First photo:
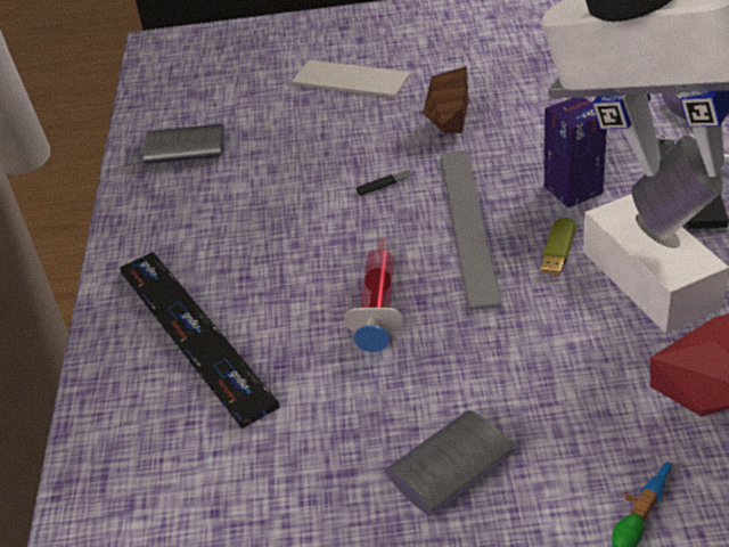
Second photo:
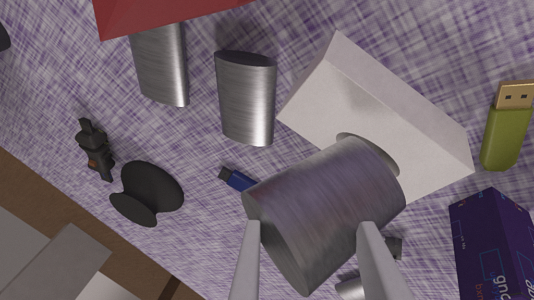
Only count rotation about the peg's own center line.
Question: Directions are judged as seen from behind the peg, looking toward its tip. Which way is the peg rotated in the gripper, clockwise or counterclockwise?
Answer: clockwise
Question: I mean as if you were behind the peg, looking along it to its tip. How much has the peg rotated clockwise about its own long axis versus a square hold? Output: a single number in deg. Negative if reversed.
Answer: +33
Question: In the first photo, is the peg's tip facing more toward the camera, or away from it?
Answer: away
